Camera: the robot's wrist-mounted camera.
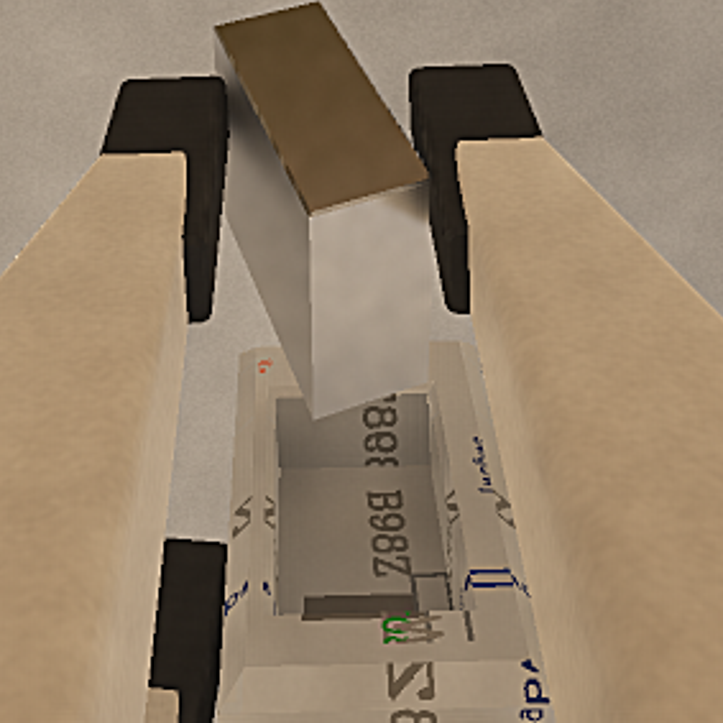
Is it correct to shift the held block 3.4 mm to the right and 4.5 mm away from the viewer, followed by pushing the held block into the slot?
Not yet. Swing the held block's back end 18.5° away from the viewer, pivoting on its leading end. Turn it 19.4° clockwise, as seen from its back end. Then make that move, and push it straight in.
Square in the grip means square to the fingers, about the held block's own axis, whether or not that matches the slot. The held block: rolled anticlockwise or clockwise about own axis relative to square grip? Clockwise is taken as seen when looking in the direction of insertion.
Anticlockwise
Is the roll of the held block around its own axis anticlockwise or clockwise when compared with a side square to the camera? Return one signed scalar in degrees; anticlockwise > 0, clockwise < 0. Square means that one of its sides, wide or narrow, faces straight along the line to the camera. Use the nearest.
20.5
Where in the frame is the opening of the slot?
(359, 484)
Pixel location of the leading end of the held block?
(318, 293)
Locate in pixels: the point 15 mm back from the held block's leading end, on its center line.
(316, 181)
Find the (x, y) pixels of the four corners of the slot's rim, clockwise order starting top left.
(275, 391), (428, 386), (465, 602), (272, 607)
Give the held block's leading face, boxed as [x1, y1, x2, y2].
[224, 187, 427, 422]
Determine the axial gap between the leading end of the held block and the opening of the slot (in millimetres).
24.6
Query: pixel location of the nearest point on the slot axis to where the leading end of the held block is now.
(351, 269)
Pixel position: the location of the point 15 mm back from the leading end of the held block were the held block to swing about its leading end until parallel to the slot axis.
(312, 151)
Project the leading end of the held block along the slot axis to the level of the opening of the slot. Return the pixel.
(328, 515)
